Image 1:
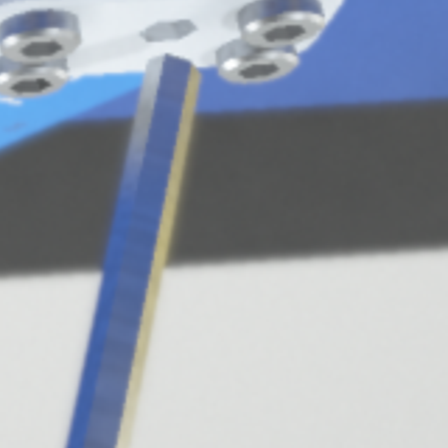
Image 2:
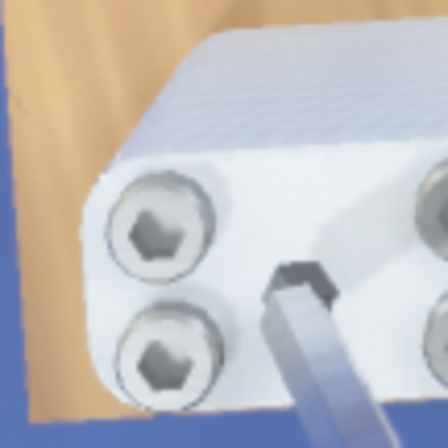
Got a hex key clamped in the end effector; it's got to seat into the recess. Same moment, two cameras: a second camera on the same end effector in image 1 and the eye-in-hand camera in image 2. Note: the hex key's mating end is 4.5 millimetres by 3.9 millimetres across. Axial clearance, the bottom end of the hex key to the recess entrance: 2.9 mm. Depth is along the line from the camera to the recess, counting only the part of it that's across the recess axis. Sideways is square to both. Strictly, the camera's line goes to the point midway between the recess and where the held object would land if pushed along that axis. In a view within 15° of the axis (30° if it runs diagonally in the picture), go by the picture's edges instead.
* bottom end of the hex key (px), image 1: (174, 64)
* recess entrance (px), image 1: (168, 31)
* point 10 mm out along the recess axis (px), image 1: (191, 148)
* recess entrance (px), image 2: (300, 296)
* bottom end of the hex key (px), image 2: (292, 315)
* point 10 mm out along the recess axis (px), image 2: (272, 367)
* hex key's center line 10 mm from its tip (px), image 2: (326, 384)
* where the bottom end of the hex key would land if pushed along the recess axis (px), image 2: (300, 296)
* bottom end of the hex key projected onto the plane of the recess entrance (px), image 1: (168, 31)
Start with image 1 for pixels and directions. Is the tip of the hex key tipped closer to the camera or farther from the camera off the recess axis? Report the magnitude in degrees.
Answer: 7 deg farther
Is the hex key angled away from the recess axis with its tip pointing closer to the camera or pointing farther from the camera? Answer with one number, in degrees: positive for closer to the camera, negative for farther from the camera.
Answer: -7
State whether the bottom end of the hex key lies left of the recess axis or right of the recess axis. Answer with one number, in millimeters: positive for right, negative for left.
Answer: 0
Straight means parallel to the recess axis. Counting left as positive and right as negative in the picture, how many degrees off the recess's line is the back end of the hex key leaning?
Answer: 20°
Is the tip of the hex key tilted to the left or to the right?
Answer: The tip is tilted to the right.
